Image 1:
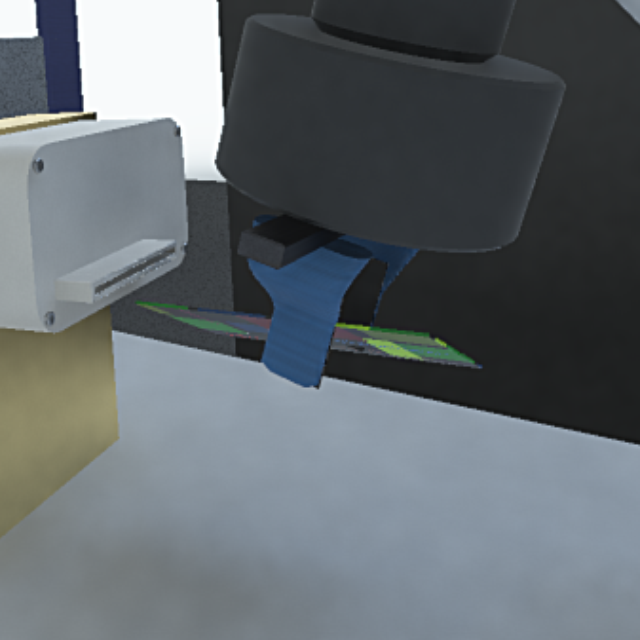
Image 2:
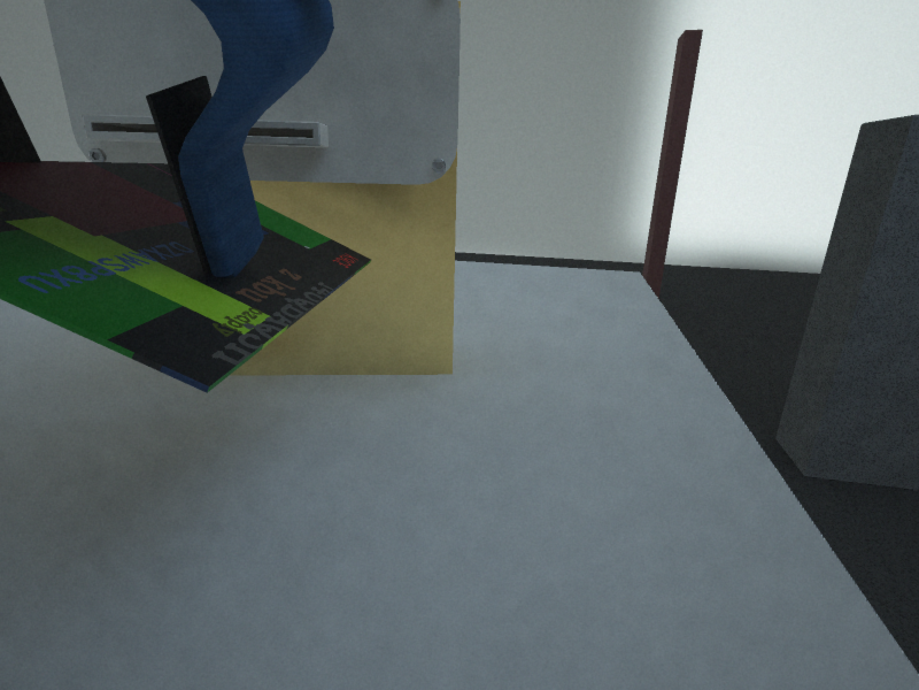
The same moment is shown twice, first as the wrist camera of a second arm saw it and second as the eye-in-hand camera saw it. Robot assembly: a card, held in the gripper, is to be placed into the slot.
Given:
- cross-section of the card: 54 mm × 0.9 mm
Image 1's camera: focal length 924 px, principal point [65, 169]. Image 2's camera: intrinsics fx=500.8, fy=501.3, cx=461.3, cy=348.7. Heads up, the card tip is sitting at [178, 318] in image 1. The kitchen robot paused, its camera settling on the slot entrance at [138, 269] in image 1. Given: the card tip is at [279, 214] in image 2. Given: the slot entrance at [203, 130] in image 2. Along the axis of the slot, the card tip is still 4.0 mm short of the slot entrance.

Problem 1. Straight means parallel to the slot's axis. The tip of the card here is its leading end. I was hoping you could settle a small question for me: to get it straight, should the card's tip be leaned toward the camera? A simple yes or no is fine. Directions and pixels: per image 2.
No
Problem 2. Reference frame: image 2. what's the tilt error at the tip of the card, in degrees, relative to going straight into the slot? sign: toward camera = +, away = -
+6.6°
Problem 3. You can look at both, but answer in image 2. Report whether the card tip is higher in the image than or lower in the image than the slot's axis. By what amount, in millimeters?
21 mm lower
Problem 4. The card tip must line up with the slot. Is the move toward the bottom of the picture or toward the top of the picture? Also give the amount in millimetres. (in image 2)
21 mm up
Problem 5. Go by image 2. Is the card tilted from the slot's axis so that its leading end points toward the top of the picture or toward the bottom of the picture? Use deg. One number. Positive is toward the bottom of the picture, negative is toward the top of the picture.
0.7
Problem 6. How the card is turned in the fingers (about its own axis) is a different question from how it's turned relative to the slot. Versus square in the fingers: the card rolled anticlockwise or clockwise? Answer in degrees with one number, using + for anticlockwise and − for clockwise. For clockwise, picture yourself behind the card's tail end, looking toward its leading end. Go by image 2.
-25.5
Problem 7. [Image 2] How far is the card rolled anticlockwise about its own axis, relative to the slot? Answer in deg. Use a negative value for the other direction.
-25.5
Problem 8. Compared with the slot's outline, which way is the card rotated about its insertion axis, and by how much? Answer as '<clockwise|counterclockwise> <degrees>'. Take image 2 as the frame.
clockwise 25.5
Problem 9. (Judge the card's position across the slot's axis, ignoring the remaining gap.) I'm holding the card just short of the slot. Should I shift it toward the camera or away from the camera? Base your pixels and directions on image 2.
I should shift it away from the camera.
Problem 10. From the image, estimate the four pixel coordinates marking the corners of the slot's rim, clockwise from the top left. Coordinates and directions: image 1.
[95, 287], [174, 247], [174, 253], [96, 294]
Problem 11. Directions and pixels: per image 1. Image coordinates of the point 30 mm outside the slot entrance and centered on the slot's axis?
[231, 274]
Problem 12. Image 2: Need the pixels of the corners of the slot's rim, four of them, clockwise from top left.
[92, 122], [310, 129], [311, 137], [93, 130]
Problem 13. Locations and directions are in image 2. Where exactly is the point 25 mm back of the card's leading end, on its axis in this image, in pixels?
[235, 223]
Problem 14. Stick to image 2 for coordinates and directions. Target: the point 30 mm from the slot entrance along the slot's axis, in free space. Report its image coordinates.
[142, 120]
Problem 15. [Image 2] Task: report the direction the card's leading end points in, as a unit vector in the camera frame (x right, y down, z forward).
[0.04, -0.34, 0.94]
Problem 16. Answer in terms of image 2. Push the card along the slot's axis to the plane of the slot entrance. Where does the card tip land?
[283, 213]
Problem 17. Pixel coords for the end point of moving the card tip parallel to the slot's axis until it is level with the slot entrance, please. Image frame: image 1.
[167, 317]
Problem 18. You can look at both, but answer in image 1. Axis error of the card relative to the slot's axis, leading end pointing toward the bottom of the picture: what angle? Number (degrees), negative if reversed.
-1.6
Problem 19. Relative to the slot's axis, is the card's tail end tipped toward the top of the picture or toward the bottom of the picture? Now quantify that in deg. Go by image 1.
1.6° down
